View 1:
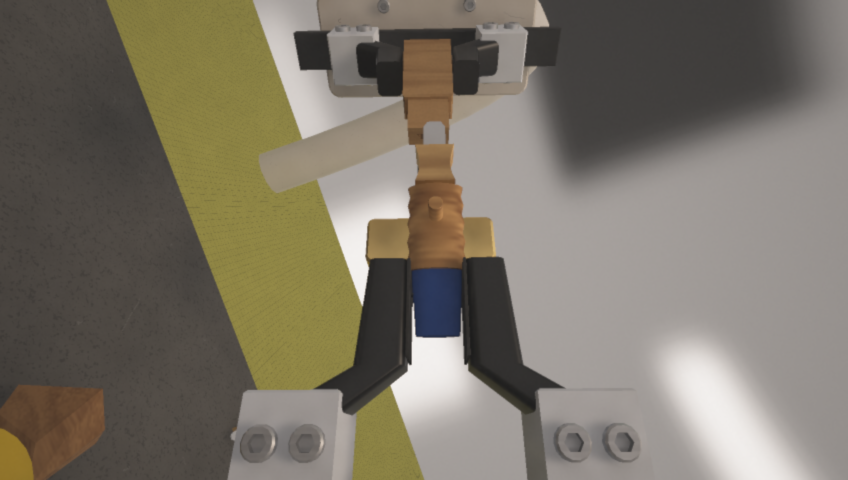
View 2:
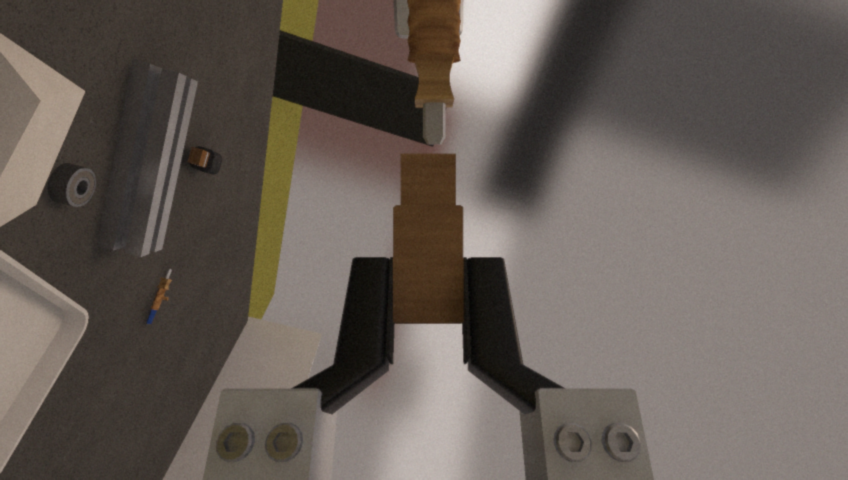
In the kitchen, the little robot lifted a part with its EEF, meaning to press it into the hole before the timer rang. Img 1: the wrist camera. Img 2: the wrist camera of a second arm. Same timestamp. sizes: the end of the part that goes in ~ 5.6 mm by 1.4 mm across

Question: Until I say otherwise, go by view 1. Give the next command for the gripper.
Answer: Tilt the part's back end 2° toward the viewer, pivoting on its tip. Move the part 1.6 mm to the left and 10.9 mm away from the viewer. Then slide it straight in.
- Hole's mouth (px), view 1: (428, 136)
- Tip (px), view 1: (434, 122)
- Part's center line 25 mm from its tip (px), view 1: (435, 205)
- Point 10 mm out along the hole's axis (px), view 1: (428, 163)
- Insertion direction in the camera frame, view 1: [-0.01, -0.88, 0.47]
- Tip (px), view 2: (434, 144)
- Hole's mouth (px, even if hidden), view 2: (428, 156)
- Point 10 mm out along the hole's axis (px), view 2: (428, 111)
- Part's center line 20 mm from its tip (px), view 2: (434, 62)
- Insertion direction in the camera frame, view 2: [0.00, 1.00, 0.01]
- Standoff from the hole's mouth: 5.1 mm
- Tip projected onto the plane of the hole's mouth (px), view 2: (434, 164)
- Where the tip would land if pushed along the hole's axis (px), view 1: (433, 108)
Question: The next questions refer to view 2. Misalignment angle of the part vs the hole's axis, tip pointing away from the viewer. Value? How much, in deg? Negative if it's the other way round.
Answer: 2
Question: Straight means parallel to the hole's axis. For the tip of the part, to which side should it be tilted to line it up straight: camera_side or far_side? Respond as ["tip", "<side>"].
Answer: ["tip", "camera_side"]
